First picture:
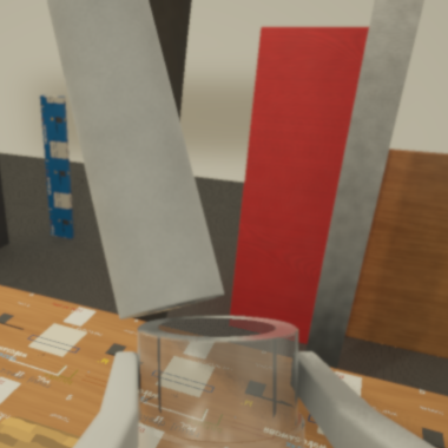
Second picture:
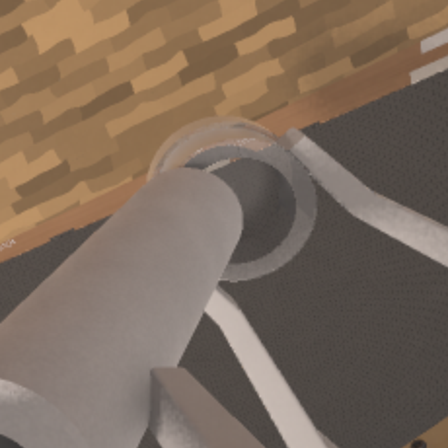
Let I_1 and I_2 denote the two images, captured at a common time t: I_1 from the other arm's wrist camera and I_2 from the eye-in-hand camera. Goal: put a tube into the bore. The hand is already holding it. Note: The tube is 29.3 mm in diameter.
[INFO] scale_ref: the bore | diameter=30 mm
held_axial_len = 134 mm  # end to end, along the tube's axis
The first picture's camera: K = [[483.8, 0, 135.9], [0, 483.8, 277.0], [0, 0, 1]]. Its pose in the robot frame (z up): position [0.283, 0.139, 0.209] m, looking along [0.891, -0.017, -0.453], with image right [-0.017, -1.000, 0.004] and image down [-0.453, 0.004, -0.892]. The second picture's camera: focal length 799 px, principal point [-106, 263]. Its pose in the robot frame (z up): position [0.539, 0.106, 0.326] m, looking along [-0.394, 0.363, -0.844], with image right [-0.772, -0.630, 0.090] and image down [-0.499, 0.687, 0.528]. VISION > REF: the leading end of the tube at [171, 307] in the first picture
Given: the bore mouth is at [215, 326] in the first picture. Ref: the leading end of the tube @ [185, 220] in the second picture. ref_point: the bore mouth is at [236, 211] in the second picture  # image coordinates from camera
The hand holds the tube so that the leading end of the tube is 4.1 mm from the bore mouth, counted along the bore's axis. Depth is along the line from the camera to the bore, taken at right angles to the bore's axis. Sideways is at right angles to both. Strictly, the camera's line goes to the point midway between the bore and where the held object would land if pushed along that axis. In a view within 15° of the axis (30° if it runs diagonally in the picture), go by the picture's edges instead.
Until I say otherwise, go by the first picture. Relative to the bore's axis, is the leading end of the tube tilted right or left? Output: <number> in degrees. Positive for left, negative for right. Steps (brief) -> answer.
Leading end at [171, 307]
50 mm back along its center line: [130, 136]
If it were straight, that would be at [169, 121]
The difference has a component of 41.4 px left
At about 3.6 px/mm, that's 41.4 / 3.6 = 11.5 mm
Its rear end leans asin(11.5 / 50) = 13° that way, so its leading end points right
Answer: -13

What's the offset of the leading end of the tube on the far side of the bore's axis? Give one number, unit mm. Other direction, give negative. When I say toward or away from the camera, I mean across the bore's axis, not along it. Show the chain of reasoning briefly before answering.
The first picture: leading end at [171, 307], bore at [215, 326]
The second picture: leading end at [185, 220], bore at [236, 211]
Let g be the gap along the axis, d the offset away from the first picture's camera, and s the offset to the right in the first picture
s ≈ -11.4 mm
In the first picture it looks 5.2 mm out along the axis: 0.99 g + 0.16 d + 0.01 s = 5.2
In the second picture it looks -5.2 mm out along the axis: 0.28 g - 0.96 d - 0.08 s = -5.2
Solving: g = 4.1 mm, d = 7.6 mm
Answer: 7.6

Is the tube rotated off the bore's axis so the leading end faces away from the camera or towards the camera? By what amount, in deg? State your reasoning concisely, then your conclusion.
If it were straight, the tube would be seen about 83° from end-on
It's seen about 92° from end-on
Its rear end leans 92 - 83 = 9° away from the camera, so its leading end points towards the camera
Answer: Towards, 9°
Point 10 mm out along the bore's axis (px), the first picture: [215, 287]
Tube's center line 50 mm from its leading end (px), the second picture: [141, 278]
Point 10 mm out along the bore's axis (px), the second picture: [242, 220]
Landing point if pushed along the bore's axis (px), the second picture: [183, 216]
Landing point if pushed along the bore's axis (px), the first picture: [172, 322]

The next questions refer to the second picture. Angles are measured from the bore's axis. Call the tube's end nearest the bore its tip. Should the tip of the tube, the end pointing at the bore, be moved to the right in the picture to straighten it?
No

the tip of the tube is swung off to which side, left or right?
right
